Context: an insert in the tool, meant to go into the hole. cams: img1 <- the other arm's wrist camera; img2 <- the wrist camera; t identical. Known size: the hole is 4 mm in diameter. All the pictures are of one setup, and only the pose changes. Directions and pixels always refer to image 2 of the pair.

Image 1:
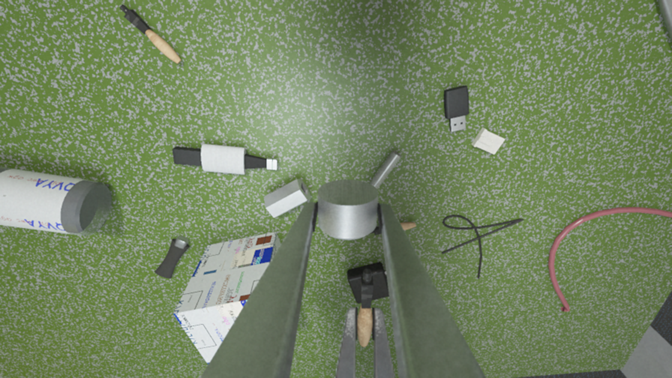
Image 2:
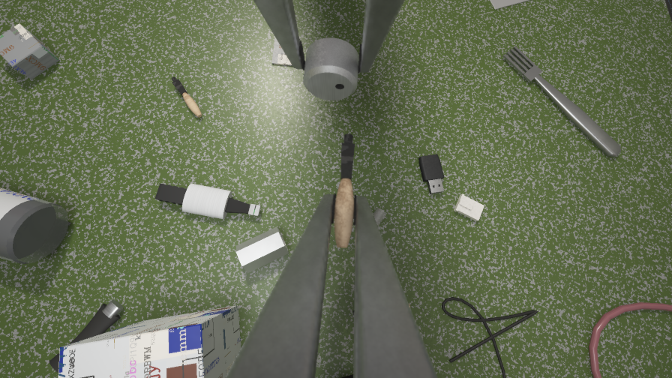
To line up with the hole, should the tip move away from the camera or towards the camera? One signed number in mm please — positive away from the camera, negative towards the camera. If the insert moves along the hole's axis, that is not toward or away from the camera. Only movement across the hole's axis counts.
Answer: -0.7
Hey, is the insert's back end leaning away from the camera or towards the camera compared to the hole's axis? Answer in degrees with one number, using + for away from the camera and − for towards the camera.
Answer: 0
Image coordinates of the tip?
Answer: [348, 135]
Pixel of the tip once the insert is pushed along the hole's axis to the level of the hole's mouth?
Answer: [351, 88]
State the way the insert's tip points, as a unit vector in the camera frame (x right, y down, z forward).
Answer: [0.06, -0.95, 0.32]

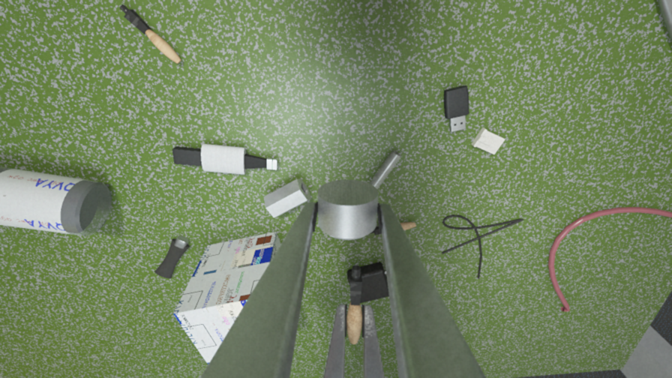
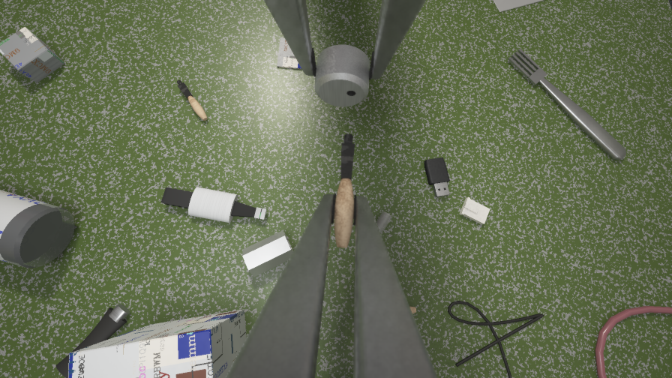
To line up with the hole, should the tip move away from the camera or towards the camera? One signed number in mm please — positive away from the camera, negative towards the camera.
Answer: 0.0
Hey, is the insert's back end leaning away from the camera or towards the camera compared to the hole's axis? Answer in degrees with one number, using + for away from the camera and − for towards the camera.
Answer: 0
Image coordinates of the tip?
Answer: [348, 135]
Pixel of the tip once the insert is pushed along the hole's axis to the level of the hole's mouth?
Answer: [351, 93]
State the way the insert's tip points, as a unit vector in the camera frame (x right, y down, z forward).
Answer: [0.06, -0.95, 0.32]

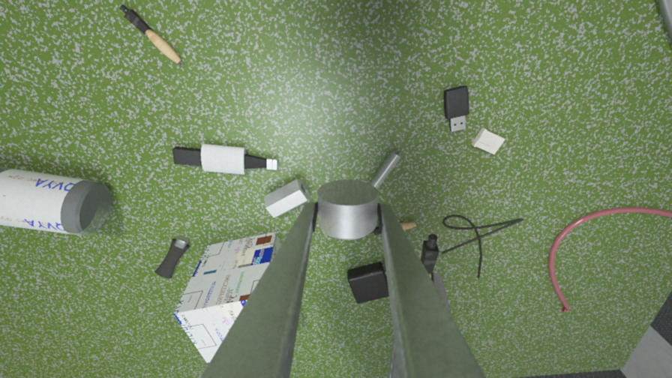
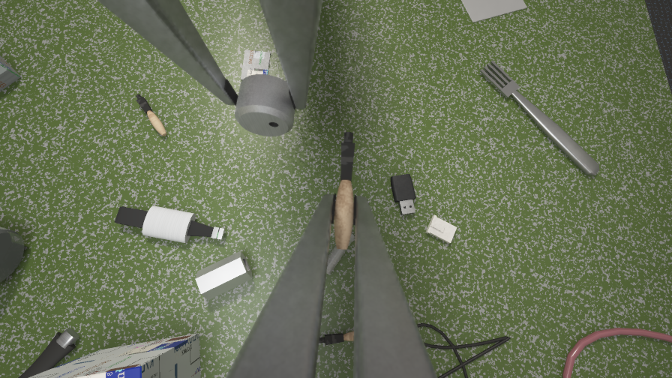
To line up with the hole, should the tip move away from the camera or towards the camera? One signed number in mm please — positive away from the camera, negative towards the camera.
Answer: 5.5
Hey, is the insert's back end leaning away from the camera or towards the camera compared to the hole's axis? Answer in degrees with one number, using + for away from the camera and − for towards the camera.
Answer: 9
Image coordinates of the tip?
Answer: [348, 133]
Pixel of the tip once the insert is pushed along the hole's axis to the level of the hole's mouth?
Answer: [349, 127]
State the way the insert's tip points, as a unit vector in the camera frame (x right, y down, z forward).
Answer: [0.06, -0.98, 0.17]

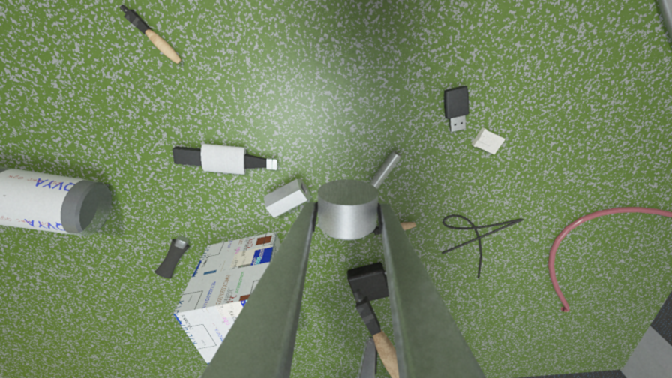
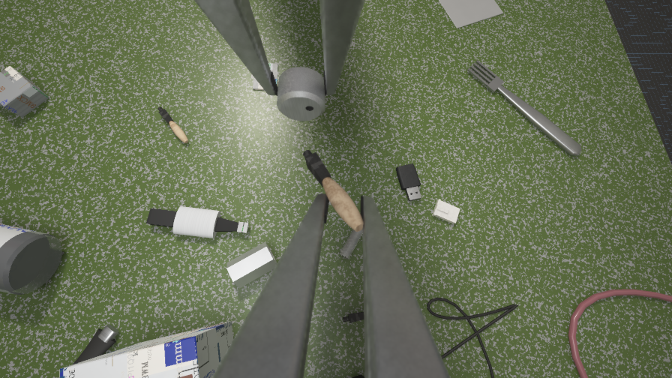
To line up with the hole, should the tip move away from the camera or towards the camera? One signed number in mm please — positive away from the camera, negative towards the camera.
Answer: 6.4
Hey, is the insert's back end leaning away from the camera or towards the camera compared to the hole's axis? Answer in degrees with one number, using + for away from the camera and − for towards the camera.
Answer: -25
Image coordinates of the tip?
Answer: [306, 153]
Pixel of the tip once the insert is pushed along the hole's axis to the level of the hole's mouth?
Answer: [308, 100]
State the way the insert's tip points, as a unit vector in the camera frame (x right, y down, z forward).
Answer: [-0.47, -0.64, 0.61]
